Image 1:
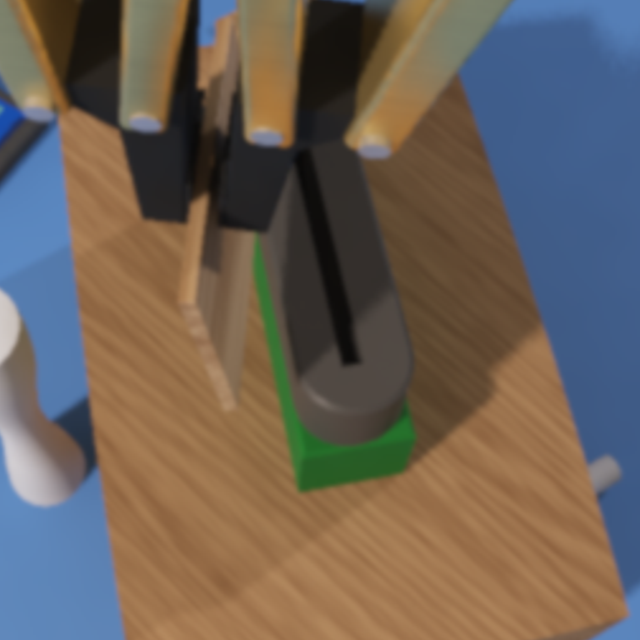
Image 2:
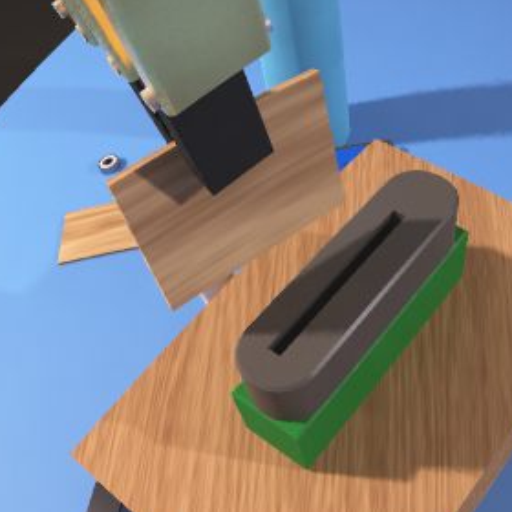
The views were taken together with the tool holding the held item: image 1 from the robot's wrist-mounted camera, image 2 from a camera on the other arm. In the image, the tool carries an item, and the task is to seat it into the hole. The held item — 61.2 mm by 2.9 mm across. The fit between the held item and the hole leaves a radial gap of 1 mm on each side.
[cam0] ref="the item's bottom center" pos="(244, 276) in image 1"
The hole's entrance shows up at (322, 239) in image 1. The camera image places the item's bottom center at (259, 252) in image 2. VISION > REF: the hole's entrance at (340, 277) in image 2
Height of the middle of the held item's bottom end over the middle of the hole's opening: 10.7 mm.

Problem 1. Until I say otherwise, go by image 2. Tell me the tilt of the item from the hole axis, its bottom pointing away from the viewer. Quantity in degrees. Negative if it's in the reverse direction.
-7
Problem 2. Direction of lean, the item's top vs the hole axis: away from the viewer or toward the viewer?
away
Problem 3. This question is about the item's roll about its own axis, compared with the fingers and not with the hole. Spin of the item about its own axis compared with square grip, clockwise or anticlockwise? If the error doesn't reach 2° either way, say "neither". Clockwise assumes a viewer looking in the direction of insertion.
neither
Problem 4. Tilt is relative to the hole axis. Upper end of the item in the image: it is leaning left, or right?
left
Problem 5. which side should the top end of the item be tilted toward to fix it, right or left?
right
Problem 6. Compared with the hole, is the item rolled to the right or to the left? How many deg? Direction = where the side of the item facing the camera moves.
15° left
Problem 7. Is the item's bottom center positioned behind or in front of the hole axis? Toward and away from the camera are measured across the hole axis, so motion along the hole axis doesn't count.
behind
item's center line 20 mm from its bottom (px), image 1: (230, 226)
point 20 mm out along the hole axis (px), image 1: (327, 191)
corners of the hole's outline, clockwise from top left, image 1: (286, 130), (305, 127), (363, 363), (342, 367)
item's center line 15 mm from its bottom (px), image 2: (246, 214)
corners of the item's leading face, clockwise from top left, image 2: (169, 306), (339, 199), (344, 203), (173, 312)
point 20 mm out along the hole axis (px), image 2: (336, 233)
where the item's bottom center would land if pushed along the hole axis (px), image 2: (265, 274)
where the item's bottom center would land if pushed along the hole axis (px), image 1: (245, 299)
